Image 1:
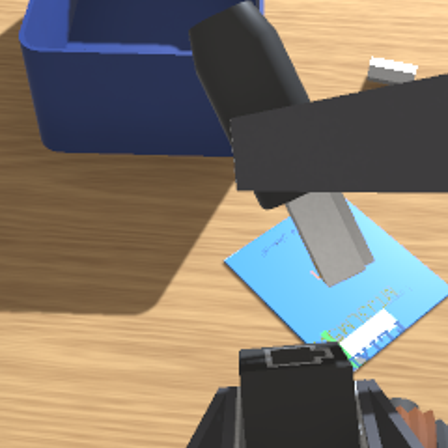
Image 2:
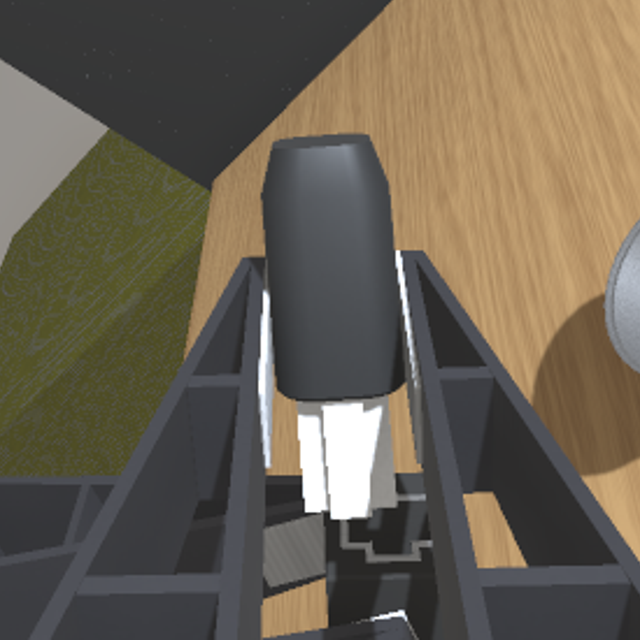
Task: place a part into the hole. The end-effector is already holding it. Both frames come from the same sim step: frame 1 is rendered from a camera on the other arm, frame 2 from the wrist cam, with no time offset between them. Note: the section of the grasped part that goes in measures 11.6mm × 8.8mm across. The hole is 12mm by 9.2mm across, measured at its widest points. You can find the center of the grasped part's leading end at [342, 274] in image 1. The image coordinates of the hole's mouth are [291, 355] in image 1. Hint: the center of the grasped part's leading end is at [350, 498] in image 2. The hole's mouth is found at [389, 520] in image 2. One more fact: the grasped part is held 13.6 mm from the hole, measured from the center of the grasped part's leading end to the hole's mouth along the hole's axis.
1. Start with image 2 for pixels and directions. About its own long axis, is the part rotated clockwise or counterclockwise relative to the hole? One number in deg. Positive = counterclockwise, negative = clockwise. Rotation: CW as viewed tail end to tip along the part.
1
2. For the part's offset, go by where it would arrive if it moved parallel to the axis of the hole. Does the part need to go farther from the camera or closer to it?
Farther from the camera, by 9.3 mm.
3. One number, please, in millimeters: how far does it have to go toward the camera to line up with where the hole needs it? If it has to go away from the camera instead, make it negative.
-9.3 mm
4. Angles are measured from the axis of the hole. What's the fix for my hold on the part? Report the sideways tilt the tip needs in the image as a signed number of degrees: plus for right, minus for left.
-2°
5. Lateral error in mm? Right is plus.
-5.1 mm
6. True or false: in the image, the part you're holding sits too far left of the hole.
True
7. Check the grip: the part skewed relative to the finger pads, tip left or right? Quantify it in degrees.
2° right
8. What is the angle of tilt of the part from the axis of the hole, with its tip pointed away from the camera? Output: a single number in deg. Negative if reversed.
-21
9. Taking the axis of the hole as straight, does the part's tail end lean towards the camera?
No
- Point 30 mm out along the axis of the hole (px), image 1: [275, 178]
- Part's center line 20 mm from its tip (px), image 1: [289, 163]
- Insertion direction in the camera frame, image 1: [0.09, 1.00, -0.03]
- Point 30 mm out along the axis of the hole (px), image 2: [383, 344]
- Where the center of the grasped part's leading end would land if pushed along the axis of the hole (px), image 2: [354, 578]
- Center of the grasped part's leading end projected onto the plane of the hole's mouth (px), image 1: [350, 357]
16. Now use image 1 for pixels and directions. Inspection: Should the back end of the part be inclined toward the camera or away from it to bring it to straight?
The back end should be inclined 4° away from the camera.
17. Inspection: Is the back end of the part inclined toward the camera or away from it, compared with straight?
The back end is inclined 4° toward the camera.
